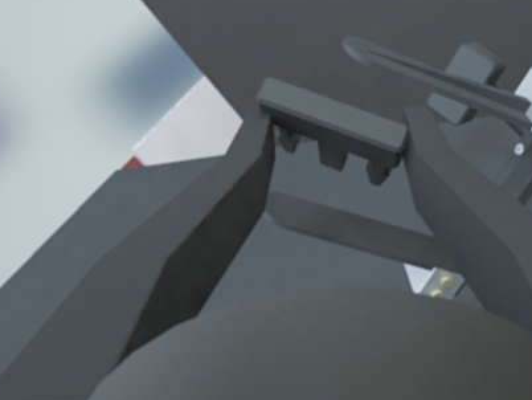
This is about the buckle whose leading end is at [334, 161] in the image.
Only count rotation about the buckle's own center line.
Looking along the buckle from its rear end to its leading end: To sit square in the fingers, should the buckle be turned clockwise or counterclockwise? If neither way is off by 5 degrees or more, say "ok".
counterclockwise

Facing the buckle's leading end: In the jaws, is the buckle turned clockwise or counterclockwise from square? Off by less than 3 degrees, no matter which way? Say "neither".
counterclockwise

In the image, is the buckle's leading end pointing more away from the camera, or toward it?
away
